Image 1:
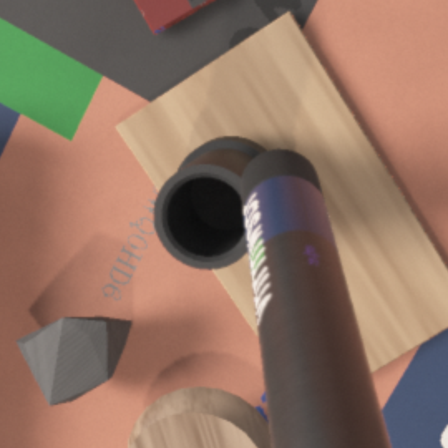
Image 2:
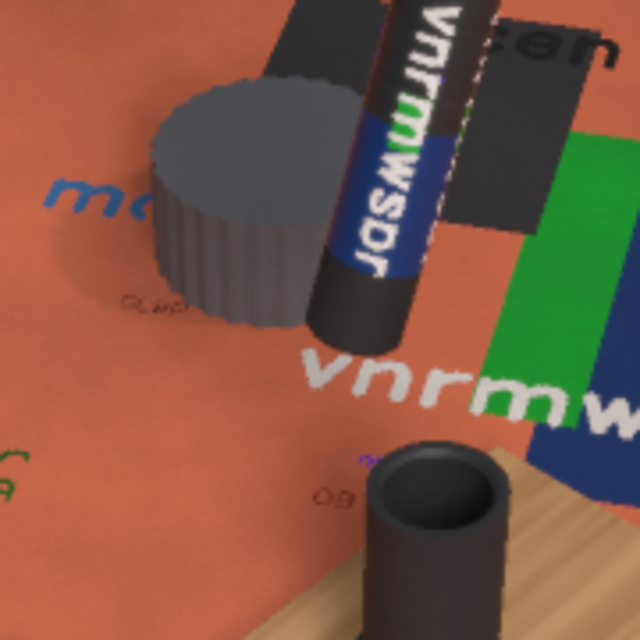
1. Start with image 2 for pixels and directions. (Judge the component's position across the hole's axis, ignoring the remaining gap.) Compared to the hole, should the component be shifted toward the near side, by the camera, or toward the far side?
Toward the near side, 13.8 mm.
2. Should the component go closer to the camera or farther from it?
Closer
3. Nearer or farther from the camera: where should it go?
nearer
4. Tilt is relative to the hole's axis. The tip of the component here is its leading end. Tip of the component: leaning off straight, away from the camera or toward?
Toward
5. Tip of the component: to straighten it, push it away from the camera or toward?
Away
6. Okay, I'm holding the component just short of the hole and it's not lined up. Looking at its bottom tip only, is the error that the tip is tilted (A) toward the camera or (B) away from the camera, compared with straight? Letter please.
A
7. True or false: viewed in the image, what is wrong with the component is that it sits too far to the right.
False
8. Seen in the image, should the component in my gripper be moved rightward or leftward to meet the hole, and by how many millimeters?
Rightward, 14.6 mm
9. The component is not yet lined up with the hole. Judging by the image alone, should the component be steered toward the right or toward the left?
Toward the right
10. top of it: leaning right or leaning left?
right
